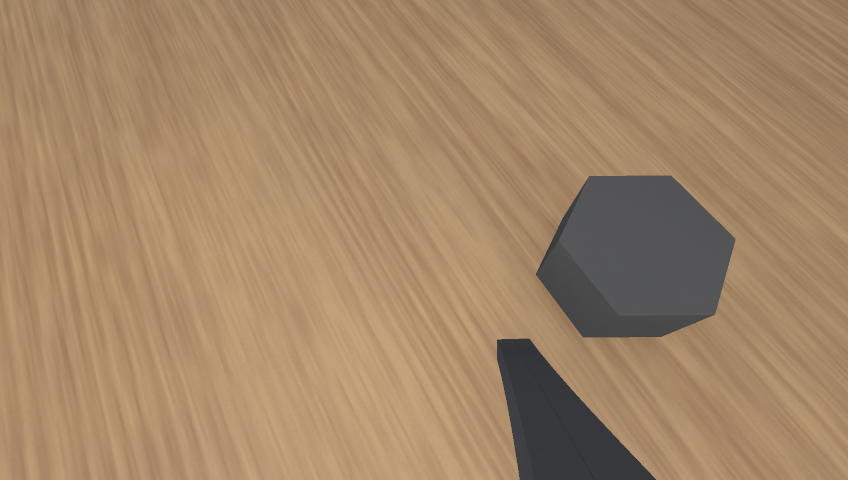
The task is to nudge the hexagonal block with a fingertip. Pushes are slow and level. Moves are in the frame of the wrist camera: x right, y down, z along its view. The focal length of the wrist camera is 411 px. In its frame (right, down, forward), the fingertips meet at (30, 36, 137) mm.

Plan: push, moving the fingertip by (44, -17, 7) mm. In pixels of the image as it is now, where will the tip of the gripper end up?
(633, 294)

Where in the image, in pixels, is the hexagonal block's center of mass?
(626, 258)

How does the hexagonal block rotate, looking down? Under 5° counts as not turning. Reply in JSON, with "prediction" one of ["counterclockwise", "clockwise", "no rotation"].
{"prediction": "counterclockwise"}
